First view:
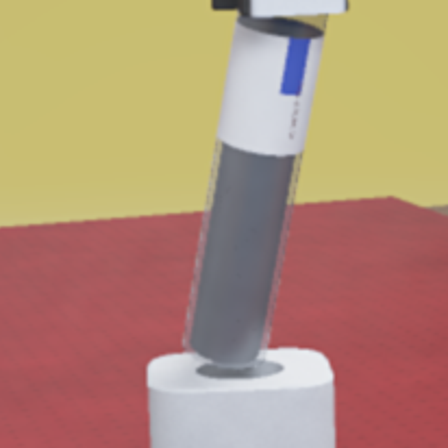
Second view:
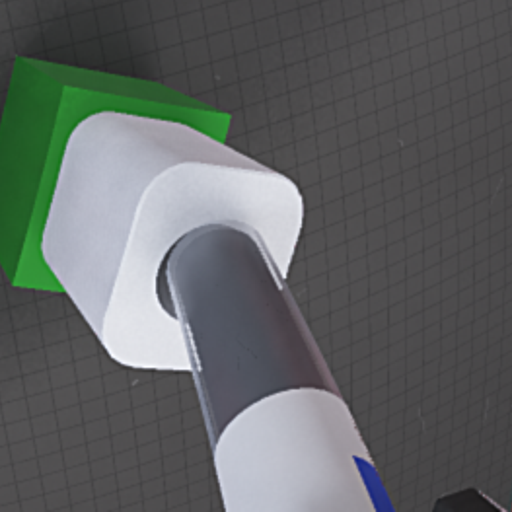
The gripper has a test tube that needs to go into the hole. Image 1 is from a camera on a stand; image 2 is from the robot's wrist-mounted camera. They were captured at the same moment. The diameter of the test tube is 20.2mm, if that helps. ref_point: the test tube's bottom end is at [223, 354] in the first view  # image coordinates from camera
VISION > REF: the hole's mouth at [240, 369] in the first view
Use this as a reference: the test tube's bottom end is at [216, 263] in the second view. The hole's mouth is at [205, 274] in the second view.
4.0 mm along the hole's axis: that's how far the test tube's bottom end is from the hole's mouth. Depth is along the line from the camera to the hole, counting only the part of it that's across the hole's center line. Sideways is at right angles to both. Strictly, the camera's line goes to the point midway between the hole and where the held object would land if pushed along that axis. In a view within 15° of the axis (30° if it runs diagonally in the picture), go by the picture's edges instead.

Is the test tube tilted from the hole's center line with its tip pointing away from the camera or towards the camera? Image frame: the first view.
Away
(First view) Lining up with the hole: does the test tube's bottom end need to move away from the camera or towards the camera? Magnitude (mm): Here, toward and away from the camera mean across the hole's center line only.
Away, 0.7 mm
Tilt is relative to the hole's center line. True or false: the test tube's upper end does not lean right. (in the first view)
false
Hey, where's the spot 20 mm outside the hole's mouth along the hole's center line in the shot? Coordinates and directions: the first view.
[237, 287]
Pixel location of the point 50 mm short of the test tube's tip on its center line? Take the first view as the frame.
[257, 156]
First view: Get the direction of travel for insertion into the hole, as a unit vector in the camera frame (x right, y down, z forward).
[0.04, 0.98, 0.19]
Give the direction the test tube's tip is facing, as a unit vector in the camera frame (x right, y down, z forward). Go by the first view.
[-0.15, 0.92, 0.35]
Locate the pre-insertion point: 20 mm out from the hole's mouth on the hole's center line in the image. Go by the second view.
[249, 313]
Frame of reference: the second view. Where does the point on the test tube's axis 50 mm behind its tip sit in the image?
[278, 426]
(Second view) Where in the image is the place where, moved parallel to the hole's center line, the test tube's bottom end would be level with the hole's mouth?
[208, 256]
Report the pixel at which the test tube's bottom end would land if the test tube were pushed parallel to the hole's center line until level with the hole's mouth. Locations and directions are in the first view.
[224, 370]
